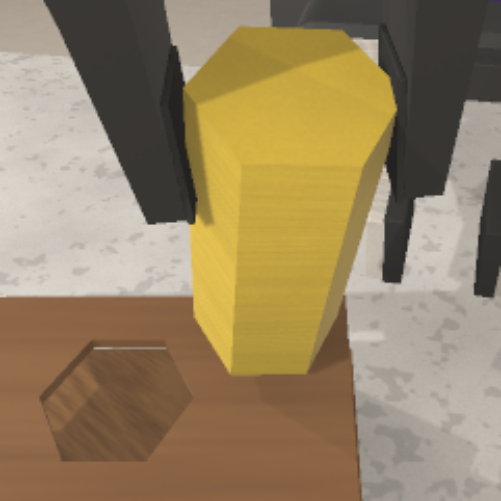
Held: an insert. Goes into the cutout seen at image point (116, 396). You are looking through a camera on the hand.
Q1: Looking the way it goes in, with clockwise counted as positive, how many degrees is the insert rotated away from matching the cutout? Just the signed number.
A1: -4
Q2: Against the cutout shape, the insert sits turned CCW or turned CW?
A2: CCW
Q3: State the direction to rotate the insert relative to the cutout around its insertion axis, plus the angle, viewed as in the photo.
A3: clockwise, 4°
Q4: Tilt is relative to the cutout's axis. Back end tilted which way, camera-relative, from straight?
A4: Toward the camera.
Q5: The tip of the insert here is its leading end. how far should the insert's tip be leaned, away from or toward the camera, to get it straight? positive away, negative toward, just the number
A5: -9°
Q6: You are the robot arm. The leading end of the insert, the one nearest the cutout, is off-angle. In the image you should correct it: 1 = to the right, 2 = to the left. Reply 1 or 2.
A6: 1
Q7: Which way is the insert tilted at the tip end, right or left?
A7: Left
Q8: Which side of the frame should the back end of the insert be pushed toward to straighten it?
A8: Left
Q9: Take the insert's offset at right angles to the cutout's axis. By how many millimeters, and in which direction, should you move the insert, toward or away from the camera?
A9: 8.2 mm toward the camera
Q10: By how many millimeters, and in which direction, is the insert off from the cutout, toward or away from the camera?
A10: 8.2 mm away from the camera
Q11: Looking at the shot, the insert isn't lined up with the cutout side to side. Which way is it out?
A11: Right
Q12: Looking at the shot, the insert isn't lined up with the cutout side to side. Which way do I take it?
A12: Left
